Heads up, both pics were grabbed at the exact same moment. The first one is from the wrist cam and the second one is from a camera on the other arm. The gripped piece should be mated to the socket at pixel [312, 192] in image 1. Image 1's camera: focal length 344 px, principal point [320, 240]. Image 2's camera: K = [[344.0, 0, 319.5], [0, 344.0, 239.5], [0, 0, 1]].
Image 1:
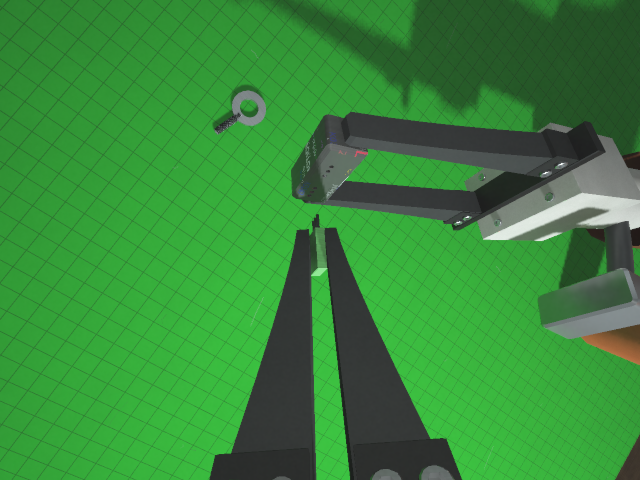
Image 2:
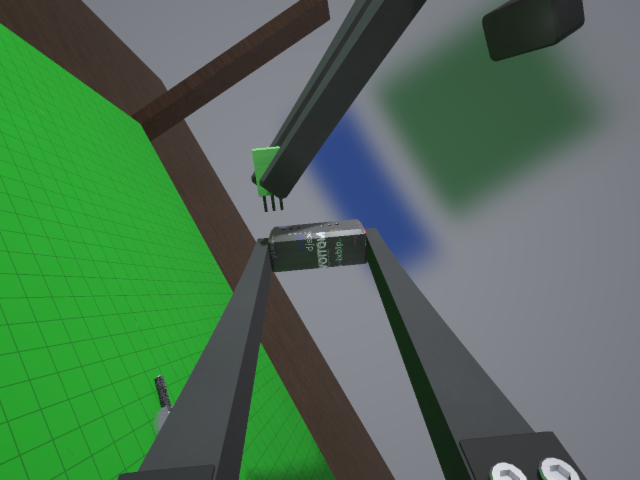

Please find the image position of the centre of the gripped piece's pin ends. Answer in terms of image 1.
[315, 217]
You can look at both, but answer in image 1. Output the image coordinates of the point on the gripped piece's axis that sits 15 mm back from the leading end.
[317, 247]
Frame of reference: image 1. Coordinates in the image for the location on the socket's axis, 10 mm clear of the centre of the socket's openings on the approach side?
[313, 211]
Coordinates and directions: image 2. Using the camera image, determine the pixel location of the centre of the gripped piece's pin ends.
[274, 210]
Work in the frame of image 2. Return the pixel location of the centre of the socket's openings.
[290, 228]
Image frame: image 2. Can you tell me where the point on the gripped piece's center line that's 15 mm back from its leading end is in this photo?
[269, 176]
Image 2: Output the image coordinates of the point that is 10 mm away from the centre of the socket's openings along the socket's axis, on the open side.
[288, 207]
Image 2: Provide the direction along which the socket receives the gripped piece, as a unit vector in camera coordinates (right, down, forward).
[0.09, 0.94, 0.34]
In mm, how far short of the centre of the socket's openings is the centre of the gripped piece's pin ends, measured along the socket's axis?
10.0 mm
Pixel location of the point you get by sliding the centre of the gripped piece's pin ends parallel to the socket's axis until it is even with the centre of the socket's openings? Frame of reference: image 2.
[277, 232]
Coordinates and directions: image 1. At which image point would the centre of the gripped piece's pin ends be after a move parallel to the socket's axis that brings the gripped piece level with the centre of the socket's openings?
[314, 199]
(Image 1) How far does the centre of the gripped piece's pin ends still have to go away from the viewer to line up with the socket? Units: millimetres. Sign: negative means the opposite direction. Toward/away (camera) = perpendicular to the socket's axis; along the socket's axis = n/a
-7.0
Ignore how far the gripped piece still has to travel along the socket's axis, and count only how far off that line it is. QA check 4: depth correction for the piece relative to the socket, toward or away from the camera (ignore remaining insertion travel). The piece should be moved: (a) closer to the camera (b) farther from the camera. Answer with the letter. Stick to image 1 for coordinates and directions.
a
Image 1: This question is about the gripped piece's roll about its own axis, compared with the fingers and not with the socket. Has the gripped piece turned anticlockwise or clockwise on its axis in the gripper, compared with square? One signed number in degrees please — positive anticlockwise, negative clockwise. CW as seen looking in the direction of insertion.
-18
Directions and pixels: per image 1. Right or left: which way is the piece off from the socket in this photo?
It's off to the right.
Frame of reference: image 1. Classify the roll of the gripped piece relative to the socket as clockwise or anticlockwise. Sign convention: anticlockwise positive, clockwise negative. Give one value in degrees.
7
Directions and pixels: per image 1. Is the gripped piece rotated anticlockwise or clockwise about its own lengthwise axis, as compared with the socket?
Anticlockwise
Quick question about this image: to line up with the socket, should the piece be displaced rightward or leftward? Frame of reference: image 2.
It should be displaced rightward.
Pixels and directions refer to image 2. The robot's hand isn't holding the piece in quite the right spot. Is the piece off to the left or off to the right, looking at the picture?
It's off to the left.
